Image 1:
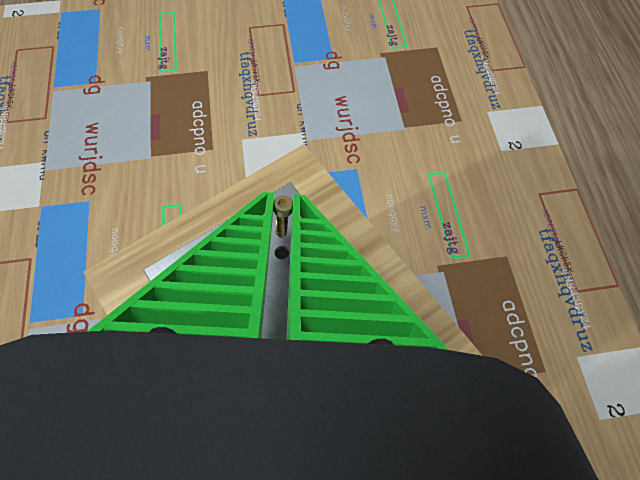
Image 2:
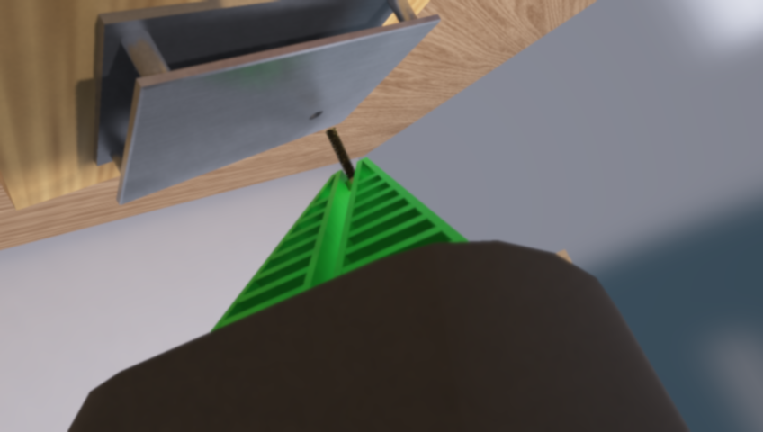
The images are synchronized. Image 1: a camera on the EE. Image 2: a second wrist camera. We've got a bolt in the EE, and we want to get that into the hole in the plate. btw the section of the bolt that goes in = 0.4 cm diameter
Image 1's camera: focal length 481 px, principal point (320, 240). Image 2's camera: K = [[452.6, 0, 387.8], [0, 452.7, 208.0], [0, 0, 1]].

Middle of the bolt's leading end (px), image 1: (281, 232)
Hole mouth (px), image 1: (281, 252)
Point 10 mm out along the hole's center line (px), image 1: (280, 240)
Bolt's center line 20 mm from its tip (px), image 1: (283, 205)
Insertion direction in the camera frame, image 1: [-0.01, 0.41, 0.91]
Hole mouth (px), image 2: (315, 115)
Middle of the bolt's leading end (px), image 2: (330, 129)
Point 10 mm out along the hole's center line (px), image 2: (331, 142)
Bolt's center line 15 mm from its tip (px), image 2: (349, 170)
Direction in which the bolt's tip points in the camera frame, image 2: [-0.43, -0.90, -0.02]
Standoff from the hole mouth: 5.1 mm
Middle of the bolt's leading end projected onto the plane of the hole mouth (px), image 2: (322, 116)
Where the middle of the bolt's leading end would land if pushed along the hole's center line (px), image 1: (282, 239)
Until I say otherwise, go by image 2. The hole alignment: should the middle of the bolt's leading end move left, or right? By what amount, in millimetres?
Left, 1.7 mm
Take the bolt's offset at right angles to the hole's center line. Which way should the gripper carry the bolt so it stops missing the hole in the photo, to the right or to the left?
It should carry it to the left.
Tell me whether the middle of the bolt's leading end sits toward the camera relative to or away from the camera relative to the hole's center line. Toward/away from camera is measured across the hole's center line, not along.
Away
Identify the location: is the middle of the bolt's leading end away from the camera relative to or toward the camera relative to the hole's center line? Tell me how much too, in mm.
Away, 5.0 mm
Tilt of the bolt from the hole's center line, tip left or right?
Right
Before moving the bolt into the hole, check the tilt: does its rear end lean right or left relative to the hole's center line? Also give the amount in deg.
Left, 5°
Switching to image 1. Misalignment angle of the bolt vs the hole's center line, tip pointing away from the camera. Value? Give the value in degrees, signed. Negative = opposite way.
1
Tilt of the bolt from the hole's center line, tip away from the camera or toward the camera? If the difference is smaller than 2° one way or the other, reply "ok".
ok
